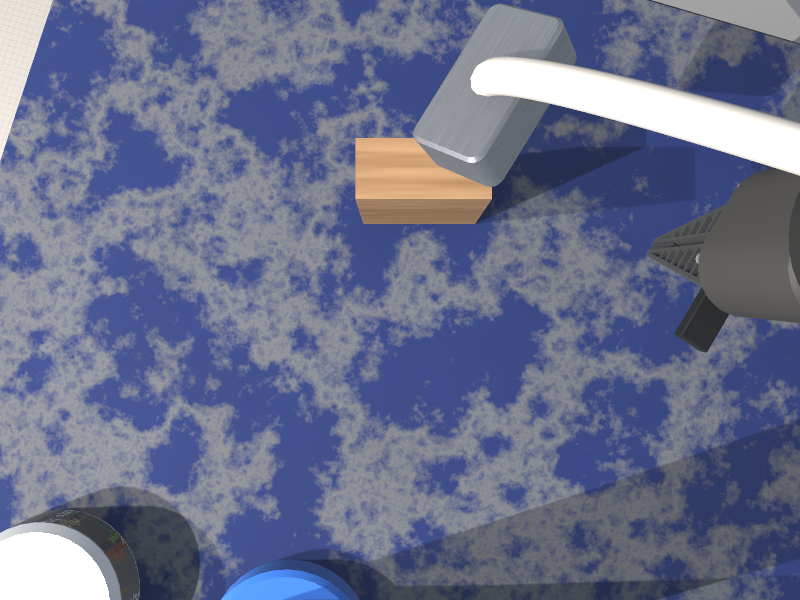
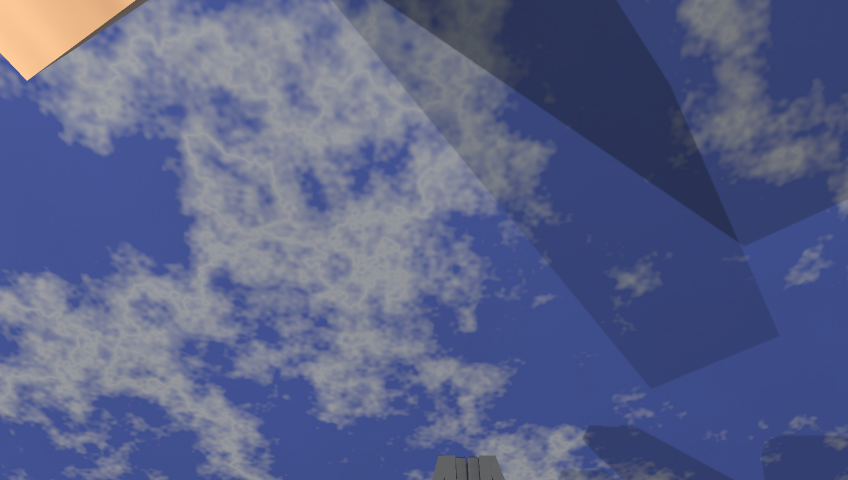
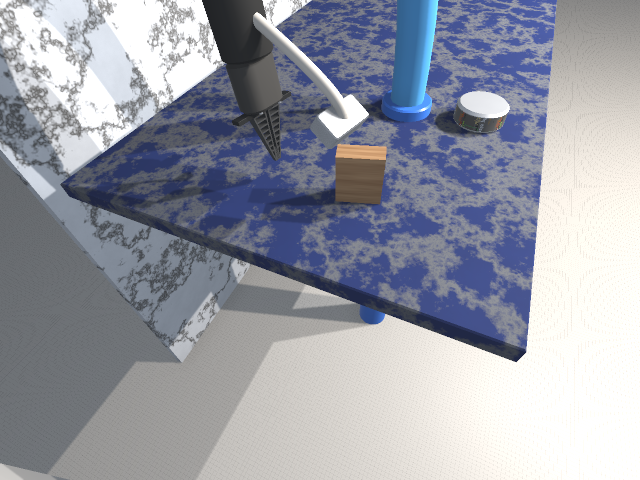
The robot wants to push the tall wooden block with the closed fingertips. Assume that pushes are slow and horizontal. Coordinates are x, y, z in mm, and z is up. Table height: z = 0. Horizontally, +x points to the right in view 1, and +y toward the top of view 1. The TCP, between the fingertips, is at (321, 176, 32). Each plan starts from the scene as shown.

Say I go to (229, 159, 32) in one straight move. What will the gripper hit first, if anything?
Nothing

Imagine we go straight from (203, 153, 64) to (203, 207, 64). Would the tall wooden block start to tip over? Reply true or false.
true

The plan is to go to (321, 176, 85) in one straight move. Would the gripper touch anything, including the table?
No.

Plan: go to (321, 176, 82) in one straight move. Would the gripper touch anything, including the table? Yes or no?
No

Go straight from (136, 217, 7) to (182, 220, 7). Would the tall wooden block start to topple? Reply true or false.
false
